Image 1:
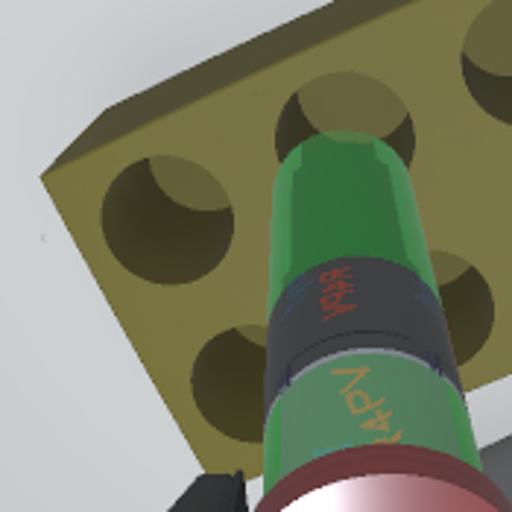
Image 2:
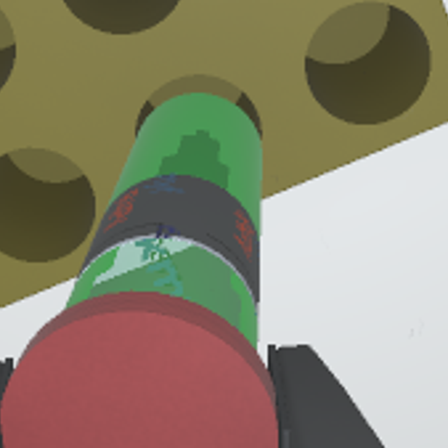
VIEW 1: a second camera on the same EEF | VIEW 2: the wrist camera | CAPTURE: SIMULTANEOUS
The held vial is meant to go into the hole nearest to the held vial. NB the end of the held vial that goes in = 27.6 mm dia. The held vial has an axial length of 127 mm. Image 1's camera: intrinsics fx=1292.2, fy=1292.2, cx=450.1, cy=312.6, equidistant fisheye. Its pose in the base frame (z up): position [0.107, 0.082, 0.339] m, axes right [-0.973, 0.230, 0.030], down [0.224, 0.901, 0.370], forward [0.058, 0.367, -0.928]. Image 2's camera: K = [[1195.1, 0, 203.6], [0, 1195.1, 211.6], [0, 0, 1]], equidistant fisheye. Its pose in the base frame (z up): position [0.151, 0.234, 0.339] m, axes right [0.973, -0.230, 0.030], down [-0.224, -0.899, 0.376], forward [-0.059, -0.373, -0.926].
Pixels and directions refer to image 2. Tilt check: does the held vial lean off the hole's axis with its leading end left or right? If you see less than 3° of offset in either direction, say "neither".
right
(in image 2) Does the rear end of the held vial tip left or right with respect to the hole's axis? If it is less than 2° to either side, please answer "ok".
left
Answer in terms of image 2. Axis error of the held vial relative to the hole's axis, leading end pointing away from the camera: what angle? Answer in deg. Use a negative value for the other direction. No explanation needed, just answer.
4
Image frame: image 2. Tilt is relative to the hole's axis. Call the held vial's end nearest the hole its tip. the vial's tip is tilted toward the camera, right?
no
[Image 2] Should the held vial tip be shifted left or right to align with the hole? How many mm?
right, 0.3 mm
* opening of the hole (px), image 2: (198, 135)
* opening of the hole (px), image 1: (344, 140)
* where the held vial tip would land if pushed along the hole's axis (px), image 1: (348, 160)
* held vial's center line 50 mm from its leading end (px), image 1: (353, 302)
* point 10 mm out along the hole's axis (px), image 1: (342, 152)
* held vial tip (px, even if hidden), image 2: (198, 154)
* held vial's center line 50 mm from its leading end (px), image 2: (182, 228)
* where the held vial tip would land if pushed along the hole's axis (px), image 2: (195, 117)
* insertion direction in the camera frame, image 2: [-0.03, -0.38, 0.93]
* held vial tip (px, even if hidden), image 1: (342, 195)
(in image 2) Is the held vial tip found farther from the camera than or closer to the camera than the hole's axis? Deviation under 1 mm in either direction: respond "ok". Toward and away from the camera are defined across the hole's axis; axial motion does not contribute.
closer
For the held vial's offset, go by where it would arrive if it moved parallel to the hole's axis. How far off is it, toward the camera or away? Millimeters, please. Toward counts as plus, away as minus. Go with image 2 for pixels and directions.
+4.6 mm
